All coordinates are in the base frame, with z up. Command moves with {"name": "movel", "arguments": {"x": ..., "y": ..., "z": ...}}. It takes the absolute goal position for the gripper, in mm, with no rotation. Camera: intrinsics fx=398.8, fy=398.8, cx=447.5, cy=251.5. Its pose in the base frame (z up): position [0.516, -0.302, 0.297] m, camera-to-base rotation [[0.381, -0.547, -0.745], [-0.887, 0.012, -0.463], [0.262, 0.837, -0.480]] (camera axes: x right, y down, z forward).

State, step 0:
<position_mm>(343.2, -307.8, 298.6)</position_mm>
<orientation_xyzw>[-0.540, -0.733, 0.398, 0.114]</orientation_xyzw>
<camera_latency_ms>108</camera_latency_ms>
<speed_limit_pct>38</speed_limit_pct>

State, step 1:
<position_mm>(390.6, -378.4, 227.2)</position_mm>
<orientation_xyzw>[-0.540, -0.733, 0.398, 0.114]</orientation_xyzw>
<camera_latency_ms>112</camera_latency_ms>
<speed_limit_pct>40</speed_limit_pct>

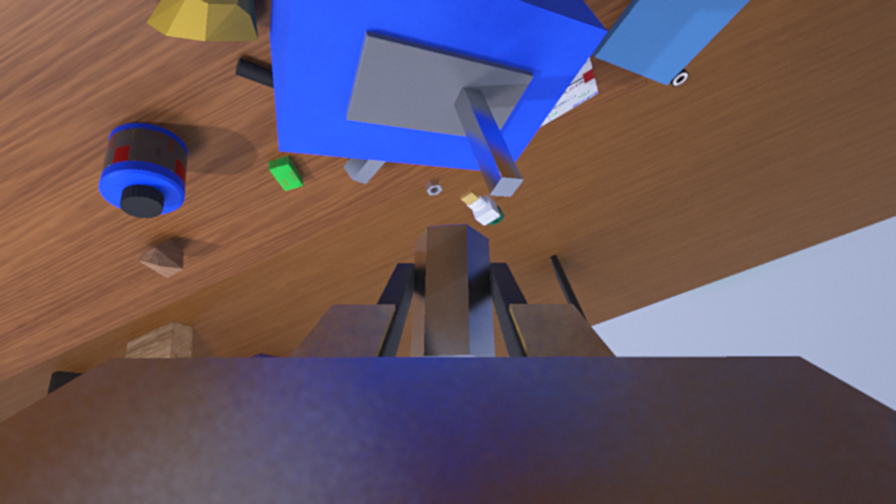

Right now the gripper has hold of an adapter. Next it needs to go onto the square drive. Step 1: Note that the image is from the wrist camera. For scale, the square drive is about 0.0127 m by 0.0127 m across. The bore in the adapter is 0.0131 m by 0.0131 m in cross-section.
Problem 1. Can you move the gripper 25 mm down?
{"name": "movel", "arguments": {"x": 390.6, "y": -378.4, "z": 202.2}}
